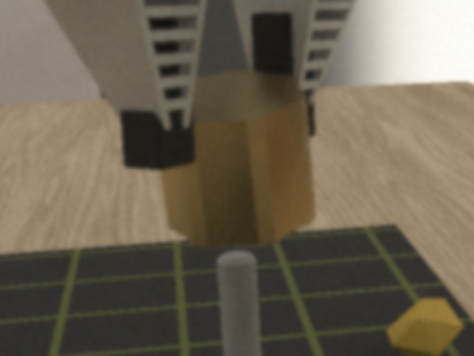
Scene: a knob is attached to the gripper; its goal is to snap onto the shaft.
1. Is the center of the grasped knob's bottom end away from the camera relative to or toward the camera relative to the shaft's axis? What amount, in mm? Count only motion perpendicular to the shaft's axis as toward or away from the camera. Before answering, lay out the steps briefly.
Bottom at (243, 216), shaft at (236, 254)
Gap along the axis ≈ 13.4 mm
Pushed straight on, it lands at (247, 284)
Its miss has a component of 30.4 px toward the camera
Scale that way ≈ 1.44 px/mm
Offset = 30.4 / 1.44 = 21.1 mm
Answer: 21.1 mm toward
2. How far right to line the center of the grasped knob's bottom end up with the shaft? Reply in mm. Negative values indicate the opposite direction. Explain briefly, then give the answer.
Bottom at (243, 216), shaft at (236, 254)
Gap along the axis ≈ 13.4 mm
Pushed straight on, it lands at (247, 284)
Its miss has a component of 9.5 px right
Scale that way ≈ 5.08 px/mm
Offset = 9.5 / 5.08 = 1.9 mm
Answer: -1.9
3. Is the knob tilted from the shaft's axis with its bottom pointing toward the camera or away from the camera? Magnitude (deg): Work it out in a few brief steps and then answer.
If it were straight, the knob would be seen about 76° from end-on
It's seen about 65° from end-on
Its top leans 76 - 65 = 11° toward the camera, so its bottom points away from the camera
Answer: 11 degrees away
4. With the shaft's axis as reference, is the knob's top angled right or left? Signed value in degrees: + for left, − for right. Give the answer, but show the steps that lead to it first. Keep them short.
Bottom at (243, 216)
20 mm back along its center line: (231, 116)
If it were straight, that would be at (236, 110)
The difference has a component of 5.5 px left
At about 5.58 px/mm, that's 5.5 / 5.58 = 1.0 mm
Its top leans asin(1.0 / 20) = 3° that way, so its bottom points right
Answer: 3
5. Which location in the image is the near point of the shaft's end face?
(236, 258)
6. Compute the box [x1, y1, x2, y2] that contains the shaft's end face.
[222, 251, 249, 258]
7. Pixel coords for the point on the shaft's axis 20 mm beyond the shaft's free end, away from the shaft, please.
(229, 160)
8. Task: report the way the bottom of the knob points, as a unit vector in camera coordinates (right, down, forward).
[0.05, 0.89, 0.45]
